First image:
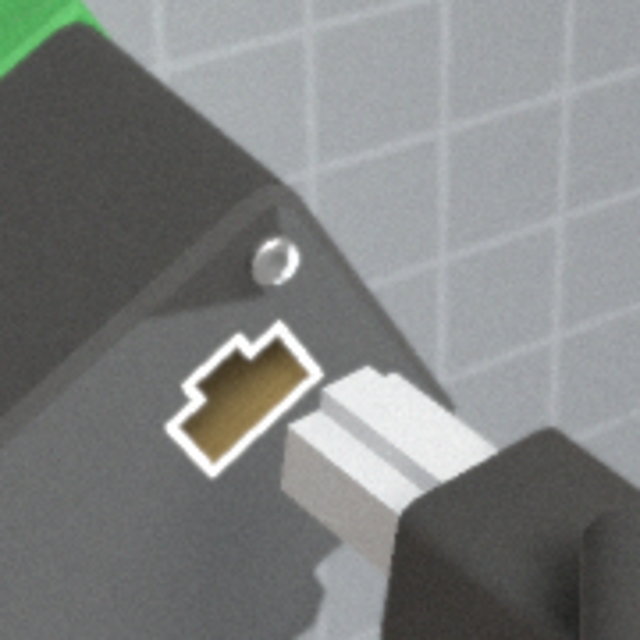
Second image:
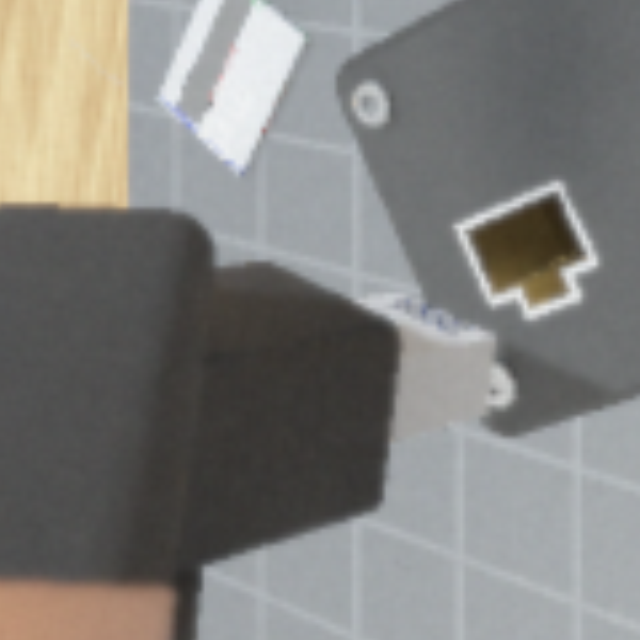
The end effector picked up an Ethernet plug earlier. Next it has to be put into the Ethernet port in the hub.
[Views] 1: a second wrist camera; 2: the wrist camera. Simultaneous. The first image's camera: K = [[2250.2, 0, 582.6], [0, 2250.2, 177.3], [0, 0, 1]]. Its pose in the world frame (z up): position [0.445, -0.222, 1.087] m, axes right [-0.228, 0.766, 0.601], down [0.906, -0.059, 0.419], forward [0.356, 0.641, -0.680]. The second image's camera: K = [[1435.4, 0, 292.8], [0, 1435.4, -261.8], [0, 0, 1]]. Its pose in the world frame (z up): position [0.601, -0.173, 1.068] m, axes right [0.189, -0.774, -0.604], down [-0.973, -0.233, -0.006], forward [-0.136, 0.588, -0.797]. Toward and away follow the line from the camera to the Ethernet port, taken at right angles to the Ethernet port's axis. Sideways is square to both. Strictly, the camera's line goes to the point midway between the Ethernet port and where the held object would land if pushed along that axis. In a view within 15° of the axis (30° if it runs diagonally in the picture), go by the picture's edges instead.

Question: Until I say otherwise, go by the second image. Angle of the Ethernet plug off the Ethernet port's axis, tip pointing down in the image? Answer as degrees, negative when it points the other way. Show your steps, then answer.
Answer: Tip at (442, 351)
20 mm back along its center line: (274, 388)
If it were straight, that would be at (307, 438)
The difference has a component of 59.5 px up in the image
At about 13.88 px/mm, that's 59.5 / 13.88 = 4.3 mm
Its back end leans asin(4.3 / 20) = 12° that way, so its tip points down in the image
Final answer: 12
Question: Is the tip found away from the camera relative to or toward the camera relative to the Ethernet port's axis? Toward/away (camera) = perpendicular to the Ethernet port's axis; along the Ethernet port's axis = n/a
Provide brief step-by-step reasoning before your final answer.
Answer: The second image: tip at (442, 351), Ethernet port at (525, 244)
The first image: tip at (336, 428), Ethernet port at (245, 399)
Let g be the gap along the axis, d the offset away from the second image's camera, and s the offset downward in the second image
s ≈ 4.1 mm
In the second image it looks 10.9 mm out along the axis: 0.55 g + 0.84 d - 0.02 s = 10.9
In the first image it looks 6.9 mm out along the axis: 0.7 g - 0.05 d - 0.72 s = 6.9
Solving: g = 14.3 mm, d = 3.7 mm
Final answer: away
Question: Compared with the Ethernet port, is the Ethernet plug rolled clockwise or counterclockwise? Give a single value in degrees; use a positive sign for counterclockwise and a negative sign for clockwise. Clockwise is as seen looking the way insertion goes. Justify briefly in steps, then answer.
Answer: Across its tip, its midline runs from (436, 402) to (448, 300)
Matched to the Ethernet port, that would run from (458, 404) to (427, 299)
So it's rolled about 33° clockwise
Final answer: -33
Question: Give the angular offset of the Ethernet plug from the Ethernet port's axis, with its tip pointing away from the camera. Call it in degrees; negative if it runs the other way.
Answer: -4
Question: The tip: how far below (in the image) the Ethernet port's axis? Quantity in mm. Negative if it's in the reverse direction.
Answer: 4.1
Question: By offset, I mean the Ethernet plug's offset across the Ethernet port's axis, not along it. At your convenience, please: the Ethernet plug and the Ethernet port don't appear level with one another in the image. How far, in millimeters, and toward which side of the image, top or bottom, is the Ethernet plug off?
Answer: Toward the bottom, 4.1 mm
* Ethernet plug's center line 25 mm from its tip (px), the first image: (556, 602)
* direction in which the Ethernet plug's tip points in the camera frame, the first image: [-0.72, -0.47, 0.50]
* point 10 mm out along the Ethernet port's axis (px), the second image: (472, 274)
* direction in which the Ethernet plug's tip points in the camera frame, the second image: [0.73, 0.14, 0.67]
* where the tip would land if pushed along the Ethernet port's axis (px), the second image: (520, 301)
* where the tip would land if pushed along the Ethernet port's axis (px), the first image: (247, 345)
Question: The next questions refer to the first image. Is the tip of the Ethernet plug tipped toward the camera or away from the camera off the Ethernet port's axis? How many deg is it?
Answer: toward, 12°
